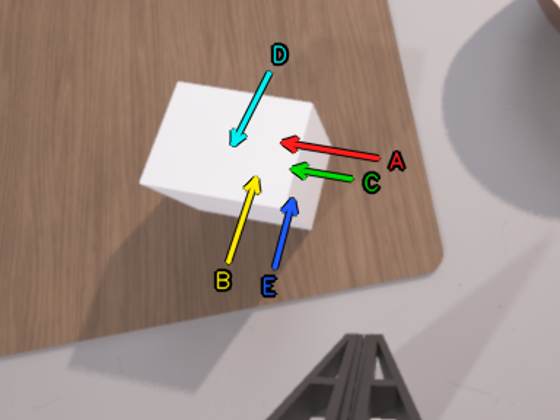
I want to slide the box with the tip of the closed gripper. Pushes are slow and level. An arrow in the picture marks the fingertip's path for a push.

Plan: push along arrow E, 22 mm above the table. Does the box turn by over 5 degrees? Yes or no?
Yes
